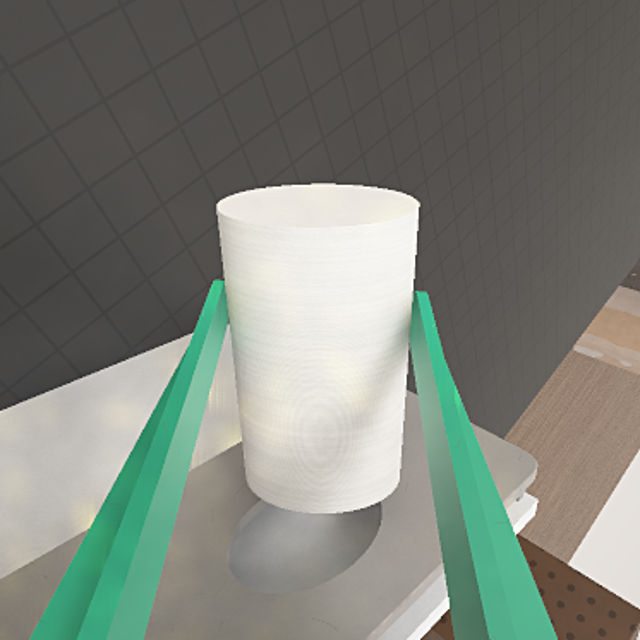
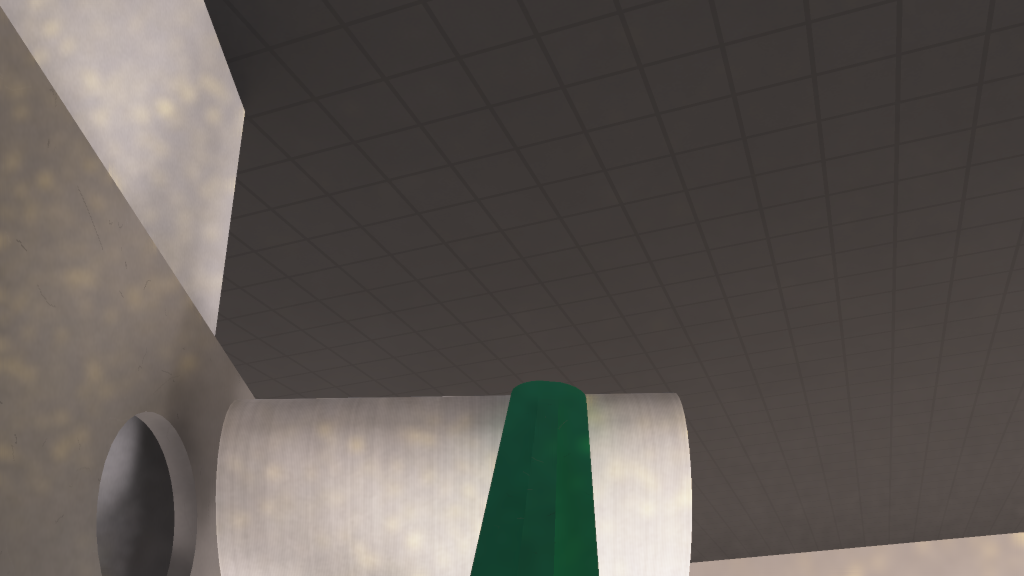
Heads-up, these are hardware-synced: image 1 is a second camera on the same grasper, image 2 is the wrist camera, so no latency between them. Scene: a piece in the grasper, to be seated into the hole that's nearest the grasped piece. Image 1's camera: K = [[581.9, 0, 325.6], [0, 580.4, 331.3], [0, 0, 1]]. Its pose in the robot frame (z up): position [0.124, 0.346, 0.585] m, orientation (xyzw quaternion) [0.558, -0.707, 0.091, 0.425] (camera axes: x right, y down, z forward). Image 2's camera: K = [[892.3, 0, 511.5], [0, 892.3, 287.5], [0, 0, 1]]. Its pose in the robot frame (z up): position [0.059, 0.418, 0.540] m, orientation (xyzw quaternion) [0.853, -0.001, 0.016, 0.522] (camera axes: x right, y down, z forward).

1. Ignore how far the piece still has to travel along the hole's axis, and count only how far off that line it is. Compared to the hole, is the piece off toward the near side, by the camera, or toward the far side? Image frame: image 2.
Toward the far side, 8.3 mm.
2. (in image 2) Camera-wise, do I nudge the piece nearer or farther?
nearer
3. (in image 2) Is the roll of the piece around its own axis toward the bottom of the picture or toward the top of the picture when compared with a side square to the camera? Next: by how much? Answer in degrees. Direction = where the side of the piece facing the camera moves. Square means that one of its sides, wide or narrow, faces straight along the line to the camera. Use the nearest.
down, 31°
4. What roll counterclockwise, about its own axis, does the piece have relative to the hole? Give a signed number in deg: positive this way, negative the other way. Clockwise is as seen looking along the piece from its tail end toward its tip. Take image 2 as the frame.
-46
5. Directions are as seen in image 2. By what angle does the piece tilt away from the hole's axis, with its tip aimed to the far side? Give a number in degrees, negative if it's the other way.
+1
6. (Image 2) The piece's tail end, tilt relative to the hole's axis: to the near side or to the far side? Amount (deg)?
near side, 1°
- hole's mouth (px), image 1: (307, 527)
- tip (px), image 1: (322, 473)
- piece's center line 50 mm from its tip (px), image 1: (319, 299)
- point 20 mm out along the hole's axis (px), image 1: (306, 467)
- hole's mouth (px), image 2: (154, 520)
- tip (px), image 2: (242, 514)
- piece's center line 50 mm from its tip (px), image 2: (547, 508)
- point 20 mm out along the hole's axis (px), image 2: (285, 517)
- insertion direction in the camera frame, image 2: [-1.00, 0.01, -0.04]
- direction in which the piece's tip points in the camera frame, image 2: [-1.00, 0.01, -0.02]
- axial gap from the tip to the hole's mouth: 11.3 mm
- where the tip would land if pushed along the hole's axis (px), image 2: (172, 515)
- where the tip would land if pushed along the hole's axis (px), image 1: (323, 505)
